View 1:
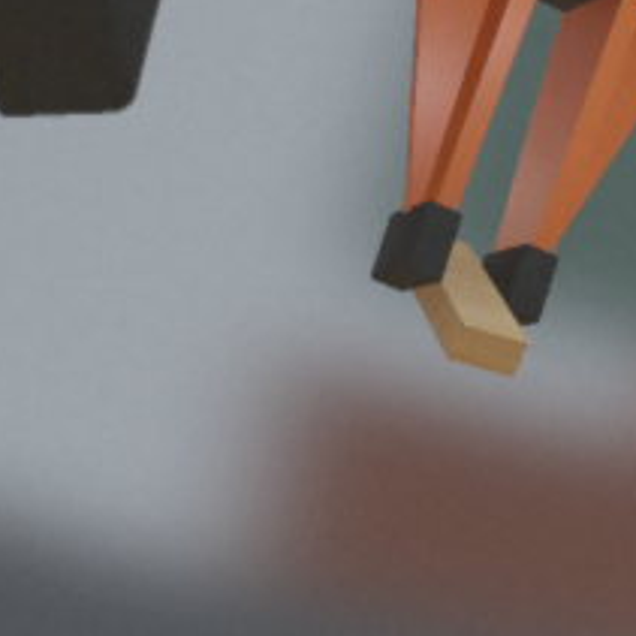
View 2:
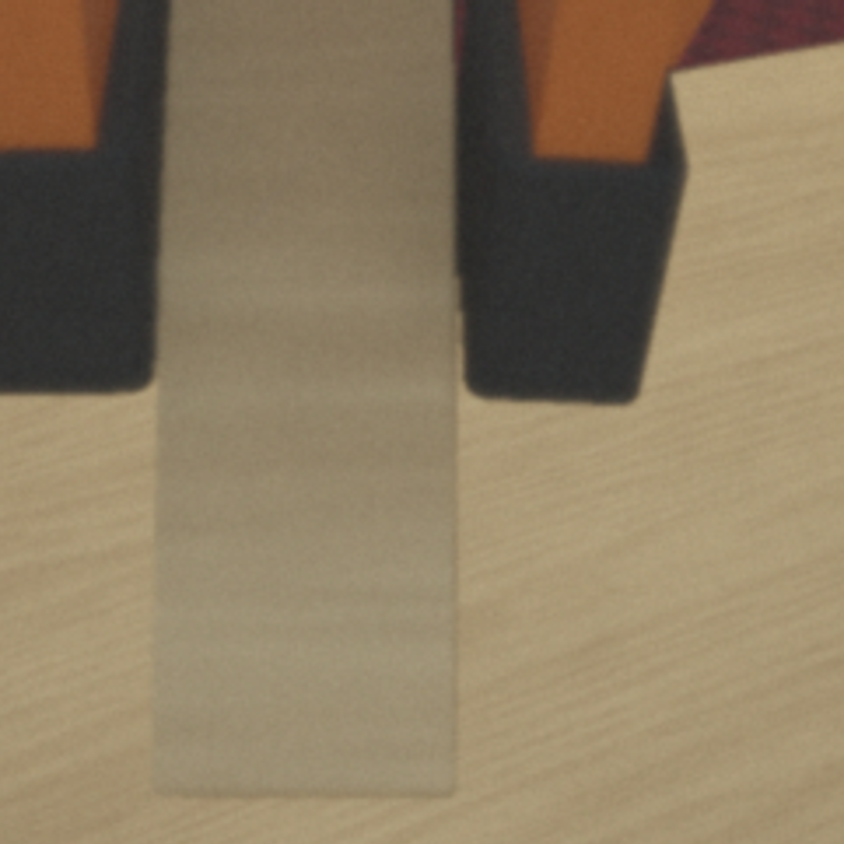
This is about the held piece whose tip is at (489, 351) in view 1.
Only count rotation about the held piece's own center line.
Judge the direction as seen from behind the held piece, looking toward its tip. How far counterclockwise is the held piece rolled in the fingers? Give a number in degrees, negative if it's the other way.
-6
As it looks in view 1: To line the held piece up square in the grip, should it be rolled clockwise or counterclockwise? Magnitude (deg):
6 degrees clockwise
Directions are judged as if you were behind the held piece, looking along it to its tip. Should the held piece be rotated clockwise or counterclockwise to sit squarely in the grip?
counterclockwise
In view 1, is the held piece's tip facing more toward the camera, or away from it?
toward
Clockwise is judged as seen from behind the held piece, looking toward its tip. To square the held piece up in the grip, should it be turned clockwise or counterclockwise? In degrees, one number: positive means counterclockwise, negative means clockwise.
6
